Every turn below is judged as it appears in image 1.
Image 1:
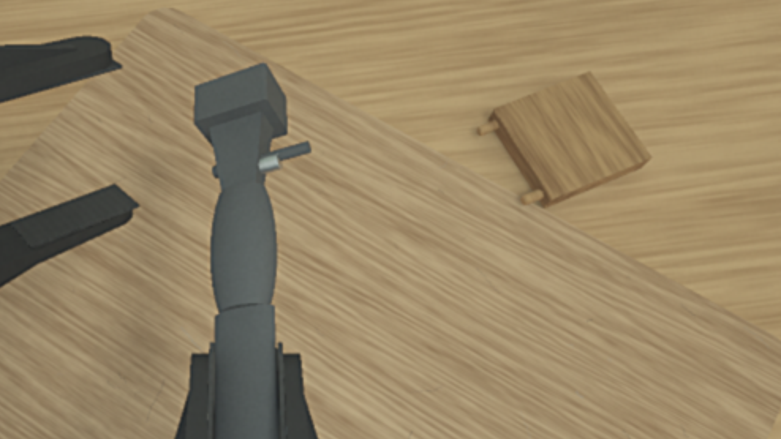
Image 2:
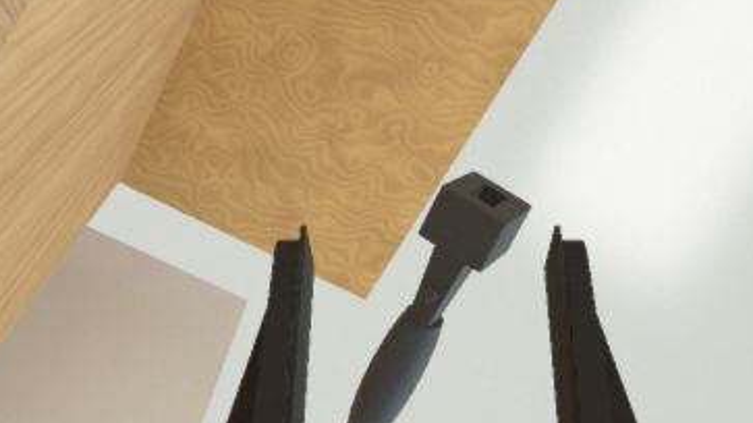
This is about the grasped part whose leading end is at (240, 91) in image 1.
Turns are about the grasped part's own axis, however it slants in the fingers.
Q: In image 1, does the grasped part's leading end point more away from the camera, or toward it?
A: away
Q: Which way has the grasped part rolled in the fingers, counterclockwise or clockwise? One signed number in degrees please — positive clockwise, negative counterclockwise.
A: -25
